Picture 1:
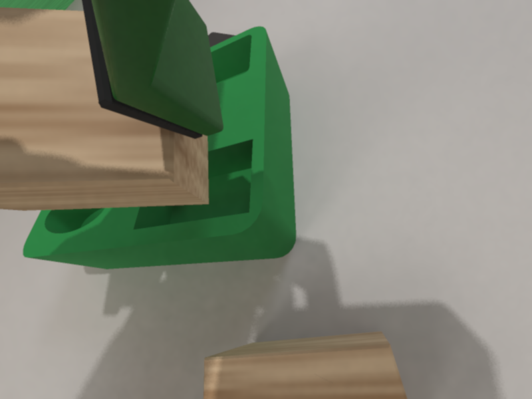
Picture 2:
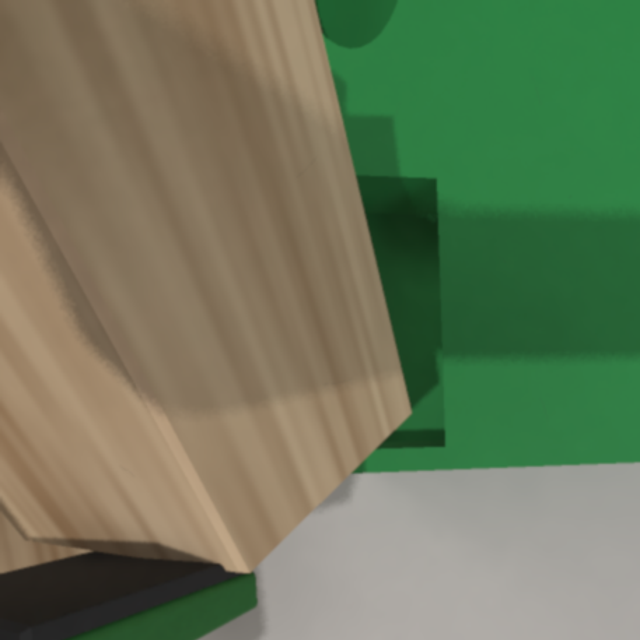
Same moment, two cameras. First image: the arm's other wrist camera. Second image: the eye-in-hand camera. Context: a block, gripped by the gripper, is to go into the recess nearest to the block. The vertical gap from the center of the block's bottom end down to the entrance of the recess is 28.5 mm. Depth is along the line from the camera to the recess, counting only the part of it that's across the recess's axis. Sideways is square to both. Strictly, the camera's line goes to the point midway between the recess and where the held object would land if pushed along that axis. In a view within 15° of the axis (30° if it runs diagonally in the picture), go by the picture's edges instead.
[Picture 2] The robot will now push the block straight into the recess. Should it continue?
No. Swing the block's rear end 18° right and 27° up in the image, pivoting on its leading end. Shift the block 3.8 mm right and 5.5 mm down in the image. Then push it straight in.
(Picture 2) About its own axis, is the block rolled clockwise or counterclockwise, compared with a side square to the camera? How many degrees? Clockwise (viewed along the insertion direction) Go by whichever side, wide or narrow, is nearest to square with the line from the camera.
clockwise, 8°
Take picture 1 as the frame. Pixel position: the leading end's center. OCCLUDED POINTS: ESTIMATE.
(122, 159)
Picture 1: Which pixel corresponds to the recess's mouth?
(191, 185)
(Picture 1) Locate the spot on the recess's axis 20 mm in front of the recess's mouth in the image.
(156, 161)
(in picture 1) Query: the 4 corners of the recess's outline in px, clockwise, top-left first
(151, 167), (252, 138), (249, 212), (133, 229)
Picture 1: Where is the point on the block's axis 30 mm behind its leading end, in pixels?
(43, 117)
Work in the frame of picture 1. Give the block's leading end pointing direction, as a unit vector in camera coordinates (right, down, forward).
[-0.09, 0.11, 0.99]
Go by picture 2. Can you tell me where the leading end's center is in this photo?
(280, 244)
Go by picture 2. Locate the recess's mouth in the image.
(360, 313)
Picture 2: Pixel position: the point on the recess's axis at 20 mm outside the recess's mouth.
(326, 292)
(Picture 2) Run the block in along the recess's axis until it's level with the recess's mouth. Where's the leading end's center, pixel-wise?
(341, 288)
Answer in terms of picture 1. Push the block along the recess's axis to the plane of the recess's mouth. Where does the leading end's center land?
(180, 194)
